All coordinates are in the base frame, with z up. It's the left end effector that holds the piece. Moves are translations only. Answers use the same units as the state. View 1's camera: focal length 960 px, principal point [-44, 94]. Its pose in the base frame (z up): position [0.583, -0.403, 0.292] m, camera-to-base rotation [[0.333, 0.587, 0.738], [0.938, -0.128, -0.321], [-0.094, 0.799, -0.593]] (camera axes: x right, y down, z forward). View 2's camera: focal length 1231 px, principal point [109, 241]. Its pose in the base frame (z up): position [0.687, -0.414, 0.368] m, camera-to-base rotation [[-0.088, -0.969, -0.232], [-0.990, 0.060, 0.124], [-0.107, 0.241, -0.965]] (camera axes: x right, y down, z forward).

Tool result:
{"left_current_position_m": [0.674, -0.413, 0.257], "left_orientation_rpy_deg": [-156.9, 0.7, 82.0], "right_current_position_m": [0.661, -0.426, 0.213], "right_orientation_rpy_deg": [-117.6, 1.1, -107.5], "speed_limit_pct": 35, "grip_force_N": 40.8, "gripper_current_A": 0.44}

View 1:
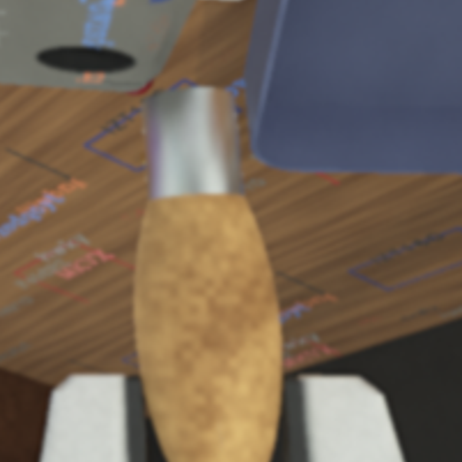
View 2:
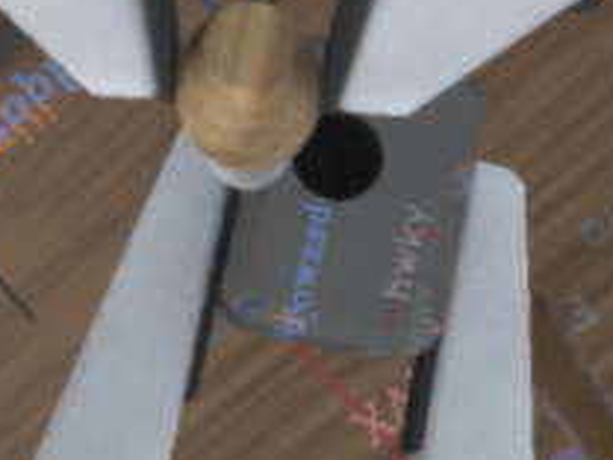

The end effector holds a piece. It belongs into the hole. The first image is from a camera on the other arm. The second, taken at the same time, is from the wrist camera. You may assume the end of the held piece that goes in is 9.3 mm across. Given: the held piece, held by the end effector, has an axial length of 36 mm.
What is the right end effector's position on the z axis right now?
0.213
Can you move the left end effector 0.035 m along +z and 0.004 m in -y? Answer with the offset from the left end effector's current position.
[0.000, -0.004, 0.035]
